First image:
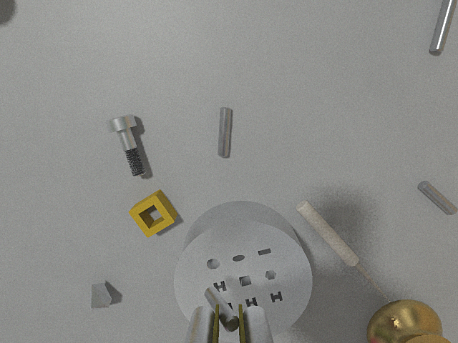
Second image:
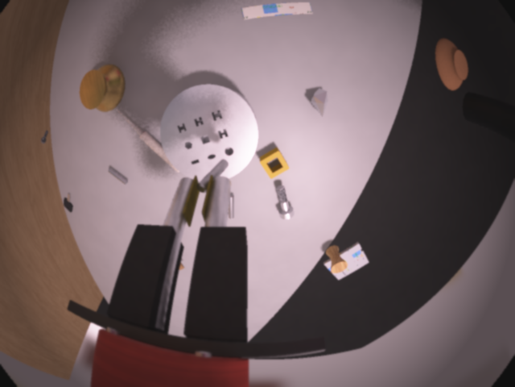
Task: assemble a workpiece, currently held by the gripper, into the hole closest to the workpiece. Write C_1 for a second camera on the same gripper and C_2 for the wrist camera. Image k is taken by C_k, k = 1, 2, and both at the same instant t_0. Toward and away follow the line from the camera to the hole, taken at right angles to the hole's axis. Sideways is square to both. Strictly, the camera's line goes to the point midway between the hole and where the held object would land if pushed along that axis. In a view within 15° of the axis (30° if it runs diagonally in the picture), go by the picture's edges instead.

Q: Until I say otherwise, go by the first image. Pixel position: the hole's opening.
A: (213, 264)
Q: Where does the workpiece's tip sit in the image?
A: (210, 292)
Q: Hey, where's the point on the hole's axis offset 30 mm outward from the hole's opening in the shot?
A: (210, 293)
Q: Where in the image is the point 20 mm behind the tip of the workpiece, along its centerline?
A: (222, 309)
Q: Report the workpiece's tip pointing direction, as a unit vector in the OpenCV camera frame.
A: [-0.35, -0.05, 0.93]
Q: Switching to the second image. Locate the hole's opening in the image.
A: (229, 151)
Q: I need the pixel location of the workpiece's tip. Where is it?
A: (224, 162)
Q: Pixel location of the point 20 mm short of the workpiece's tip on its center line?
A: (211, 177)
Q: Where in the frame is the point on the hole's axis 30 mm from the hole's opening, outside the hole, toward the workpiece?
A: (224, 163)
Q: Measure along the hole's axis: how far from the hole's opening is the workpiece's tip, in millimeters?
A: 29.5 mm
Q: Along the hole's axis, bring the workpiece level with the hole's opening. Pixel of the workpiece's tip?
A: (229, 151)
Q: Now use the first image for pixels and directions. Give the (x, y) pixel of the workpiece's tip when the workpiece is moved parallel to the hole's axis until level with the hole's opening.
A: (213, 264)
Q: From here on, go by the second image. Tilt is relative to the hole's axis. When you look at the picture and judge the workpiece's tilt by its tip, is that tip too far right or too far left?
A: The tip is too far right.
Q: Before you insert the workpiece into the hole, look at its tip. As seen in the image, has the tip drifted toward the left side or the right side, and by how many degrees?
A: The right side, 15 degrees
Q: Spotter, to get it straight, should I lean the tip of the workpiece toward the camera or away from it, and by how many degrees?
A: Away from the camera, 18°
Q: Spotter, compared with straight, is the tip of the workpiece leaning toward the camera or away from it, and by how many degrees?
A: Toward the camera, 18°
